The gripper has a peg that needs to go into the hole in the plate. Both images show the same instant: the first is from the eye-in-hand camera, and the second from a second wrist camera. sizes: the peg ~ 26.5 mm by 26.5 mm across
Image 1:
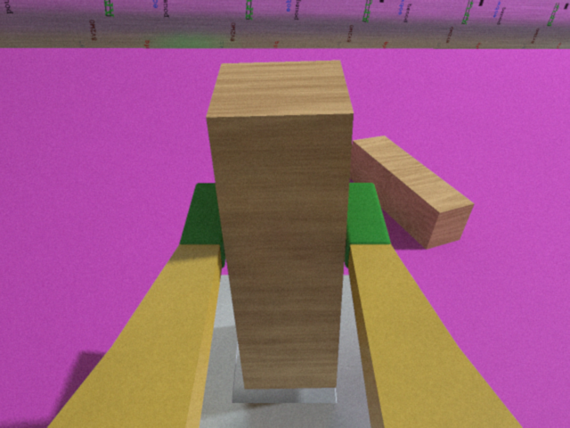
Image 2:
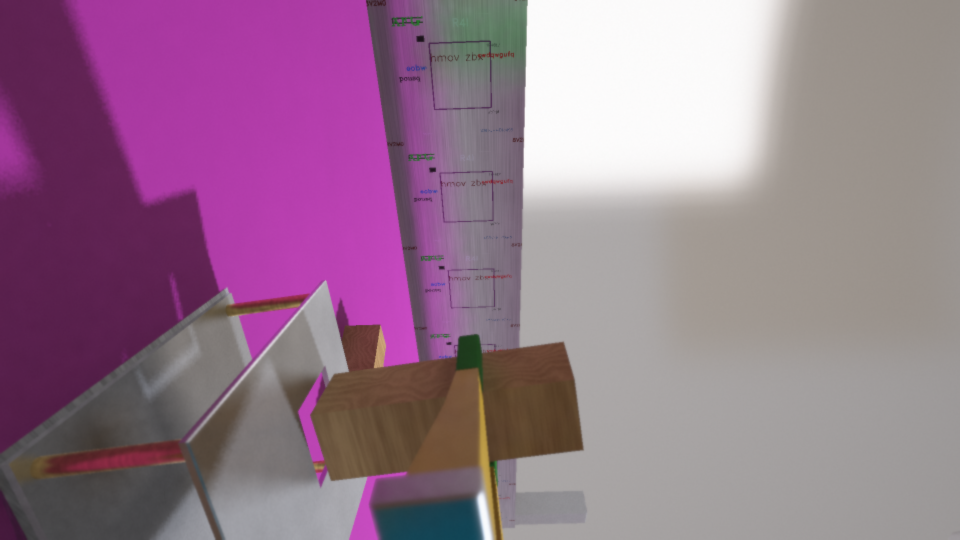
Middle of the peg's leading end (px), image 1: (289, 350)
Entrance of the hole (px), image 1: (284, 358)
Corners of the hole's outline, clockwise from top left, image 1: (239, 321), (329, 321), (336, 402), (231, 402)
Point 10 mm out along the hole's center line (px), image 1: (284, 337)
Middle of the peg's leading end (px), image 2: (332, 425)
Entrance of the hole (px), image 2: (322, 423)
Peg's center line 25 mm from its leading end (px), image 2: (400, 416)
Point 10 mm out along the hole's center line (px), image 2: (350, 420)
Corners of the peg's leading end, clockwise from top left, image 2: (334, 373), (351, 433), (330, 481), (309, 415)
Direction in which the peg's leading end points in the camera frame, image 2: [-0.99, 0.15, 0.08]
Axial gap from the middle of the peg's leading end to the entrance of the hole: 2.7 mm
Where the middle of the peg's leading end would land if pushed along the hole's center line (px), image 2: (325, 425)
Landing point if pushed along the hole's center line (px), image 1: (289, 355)

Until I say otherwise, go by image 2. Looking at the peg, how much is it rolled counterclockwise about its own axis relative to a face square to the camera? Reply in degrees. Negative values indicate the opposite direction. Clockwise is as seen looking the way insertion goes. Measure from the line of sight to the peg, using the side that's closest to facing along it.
33

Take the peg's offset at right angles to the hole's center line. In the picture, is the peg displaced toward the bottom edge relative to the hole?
Yes

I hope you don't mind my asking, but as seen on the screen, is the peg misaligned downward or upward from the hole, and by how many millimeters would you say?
Downward, 0.8 mm

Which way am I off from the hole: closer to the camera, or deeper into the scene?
Deeper into the scene.

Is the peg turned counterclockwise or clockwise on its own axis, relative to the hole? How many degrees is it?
0°

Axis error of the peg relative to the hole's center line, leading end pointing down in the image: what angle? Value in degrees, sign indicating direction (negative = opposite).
0

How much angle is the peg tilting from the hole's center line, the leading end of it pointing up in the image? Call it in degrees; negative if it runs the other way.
0

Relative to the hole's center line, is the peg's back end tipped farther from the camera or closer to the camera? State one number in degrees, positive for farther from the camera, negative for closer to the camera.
-2

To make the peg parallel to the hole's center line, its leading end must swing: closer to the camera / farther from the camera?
Closer

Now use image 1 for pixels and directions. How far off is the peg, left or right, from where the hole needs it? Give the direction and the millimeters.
1.7 mm right

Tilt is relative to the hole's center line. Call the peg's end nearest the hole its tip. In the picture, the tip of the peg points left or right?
right

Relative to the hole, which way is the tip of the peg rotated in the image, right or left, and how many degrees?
Right, 2 degrees
